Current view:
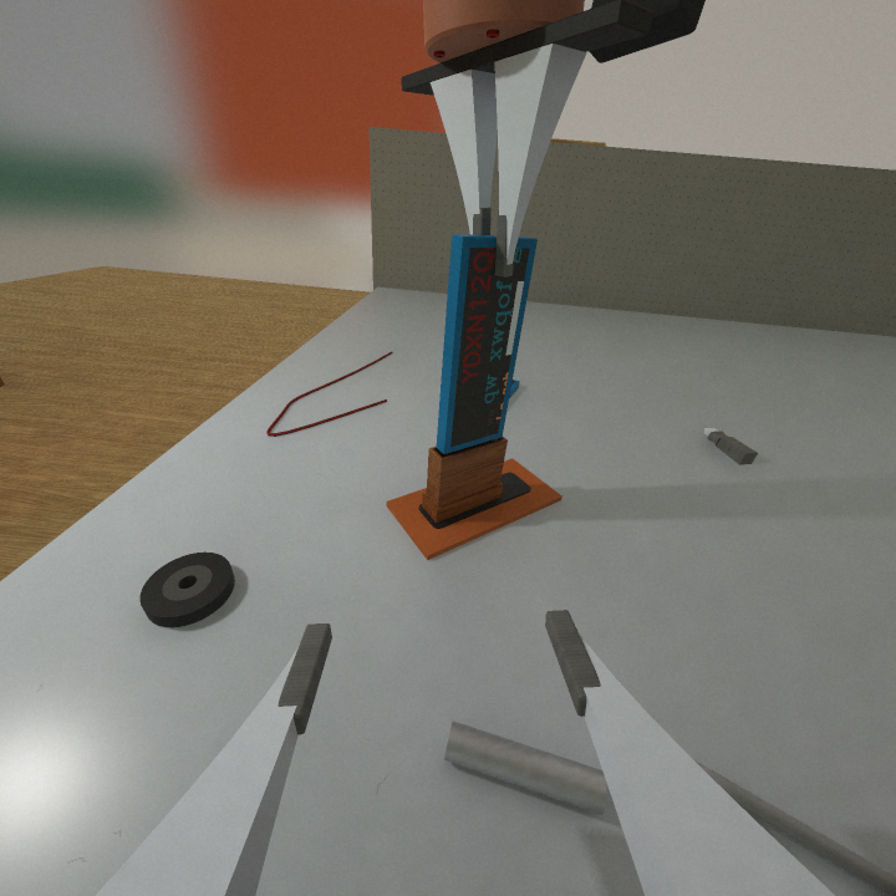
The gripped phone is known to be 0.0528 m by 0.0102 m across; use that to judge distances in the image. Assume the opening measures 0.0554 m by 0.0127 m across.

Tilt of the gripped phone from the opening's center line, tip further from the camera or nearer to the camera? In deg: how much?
0.3° further

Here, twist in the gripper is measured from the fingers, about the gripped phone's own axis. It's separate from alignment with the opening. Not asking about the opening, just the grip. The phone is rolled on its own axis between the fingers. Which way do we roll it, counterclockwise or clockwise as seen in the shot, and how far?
Counterclockwise, 5.5°

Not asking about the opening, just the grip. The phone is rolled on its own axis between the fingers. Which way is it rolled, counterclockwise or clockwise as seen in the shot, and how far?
Clockwise, 5.5°
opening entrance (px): (469, 443)
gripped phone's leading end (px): (470, 442)
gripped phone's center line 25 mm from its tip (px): (474, 412)
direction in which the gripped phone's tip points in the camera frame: [-0.08, 0.84, 0.54]
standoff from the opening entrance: 1.0 mm
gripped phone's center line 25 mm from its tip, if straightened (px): (473, 412)
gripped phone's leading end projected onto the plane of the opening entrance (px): (470, 443)
